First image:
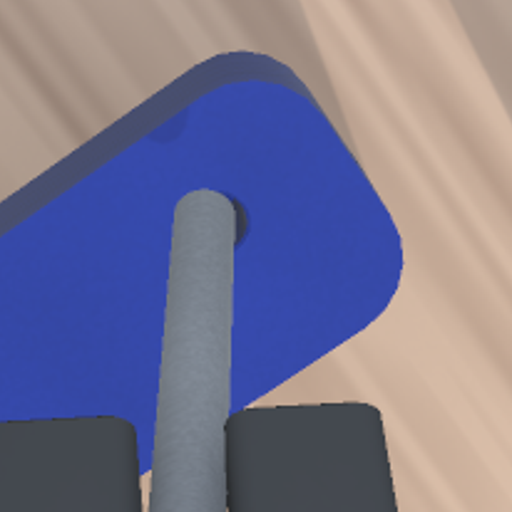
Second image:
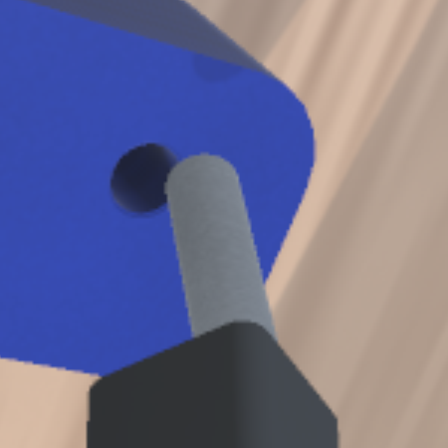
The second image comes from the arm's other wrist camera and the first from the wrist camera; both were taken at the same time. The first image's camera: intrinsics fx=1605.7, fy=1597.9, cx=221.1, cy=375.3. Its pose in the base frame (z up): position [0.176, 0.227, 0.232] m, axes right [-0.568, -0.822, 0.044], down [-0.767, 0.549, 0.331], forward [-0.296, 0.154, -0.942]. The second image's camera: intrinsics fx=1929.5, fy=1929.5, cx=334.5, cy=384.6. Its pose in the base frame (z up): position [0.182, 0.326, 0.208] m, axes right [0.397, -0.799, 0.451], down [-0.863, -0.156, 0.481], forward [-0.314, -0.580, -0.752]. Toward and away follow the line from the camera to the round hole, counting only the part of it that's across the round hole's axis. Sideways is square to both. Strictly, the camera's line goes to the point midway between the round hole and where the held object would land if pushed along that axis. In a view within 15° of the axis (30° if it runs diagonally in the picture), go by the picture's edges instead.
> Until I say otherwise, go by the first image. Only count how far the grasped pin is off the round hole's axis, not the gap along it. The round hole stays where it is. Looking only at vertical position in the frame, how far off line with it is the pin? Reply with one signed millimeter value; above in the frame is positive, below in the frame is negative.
+3 mm

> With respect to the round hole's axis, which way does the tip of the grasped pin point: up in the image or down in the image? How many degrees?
up, 18 degrees

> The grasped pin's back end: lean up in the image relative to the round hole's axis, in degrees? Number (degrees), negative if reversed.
-18

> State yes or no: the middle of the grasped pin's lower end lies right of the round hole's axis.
no

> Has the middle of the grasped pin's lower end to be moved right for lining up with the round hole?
yes

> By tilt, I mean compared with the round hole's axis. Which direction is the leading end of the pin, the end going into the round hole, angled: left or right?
right

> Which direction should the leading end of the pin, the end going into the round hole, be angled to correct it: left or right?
left
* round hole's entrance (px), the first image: [216, 223]
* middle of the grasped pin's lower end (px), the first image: [204, 215]
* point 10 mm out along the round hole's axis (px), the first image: [220, 247]
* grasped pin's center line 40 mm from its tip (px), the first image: [189, 473]
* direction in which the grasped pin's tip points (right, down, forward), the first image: [0.02, -0.60, 0.80]
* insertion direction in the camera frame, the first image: [-0.04, -0.33, 0.94]
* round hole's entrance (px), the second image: [147, 180]
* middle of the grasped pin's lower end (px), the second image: [202, 186]
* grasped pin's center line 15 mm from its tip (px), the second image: [224, 288]
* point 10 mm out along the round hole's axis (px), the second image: [193, 228]
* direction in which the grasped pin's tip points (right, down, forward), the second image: [-0.17, -0.61, 0.78]
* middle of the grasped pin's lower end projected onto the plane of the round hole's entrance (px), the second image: [164, 148]
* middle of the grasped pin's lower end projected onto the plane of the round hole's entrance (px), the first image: [201, 197]

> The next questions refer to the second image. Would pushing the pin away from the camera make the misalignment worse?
No

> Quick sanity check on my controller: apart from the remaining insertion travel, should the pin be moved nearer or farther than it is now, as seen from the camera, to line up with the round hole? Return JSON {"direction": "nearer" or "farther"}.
{"direction": "farther"}

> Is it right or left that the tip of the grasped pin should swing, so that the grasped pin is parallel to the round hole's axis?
left
